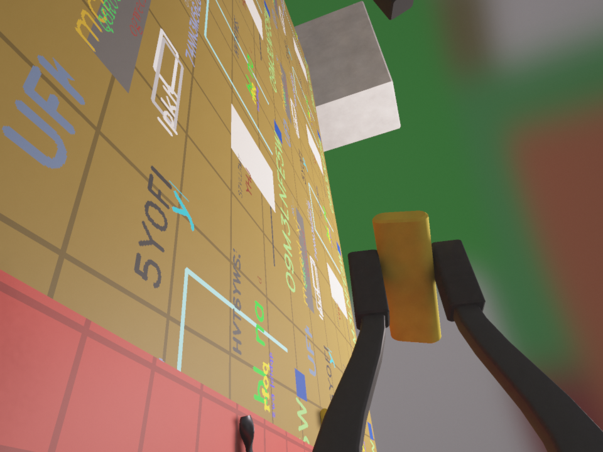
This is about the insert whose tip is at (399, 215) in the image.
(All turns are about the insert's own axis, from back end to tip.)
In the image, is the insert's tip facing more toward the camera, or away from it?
Toward
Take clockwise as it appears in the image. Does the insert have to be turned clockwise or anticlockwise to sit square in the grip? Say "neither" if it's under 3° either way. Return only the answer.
Anticlockwise
